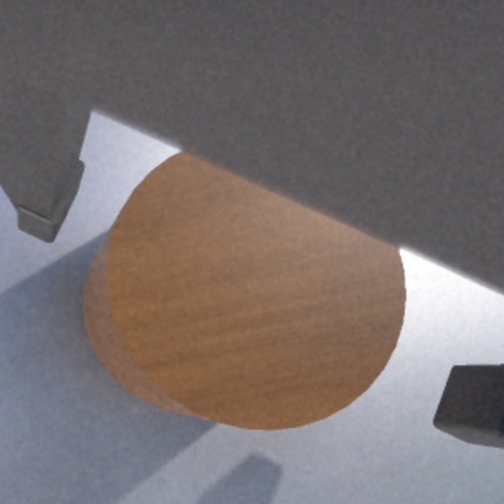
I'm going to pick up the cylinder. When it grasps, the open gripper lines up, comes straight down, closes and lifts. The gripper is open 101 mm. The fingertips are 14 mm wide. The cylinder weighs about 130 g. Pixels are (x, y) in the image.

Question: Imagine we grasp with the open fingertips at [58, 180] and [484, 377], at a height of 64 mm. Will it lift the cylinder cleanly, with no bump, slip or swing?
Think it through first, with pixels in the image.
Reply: Way in: clear.
Between the pads: nothing. They close 6 mm short of it.
Answer: No.
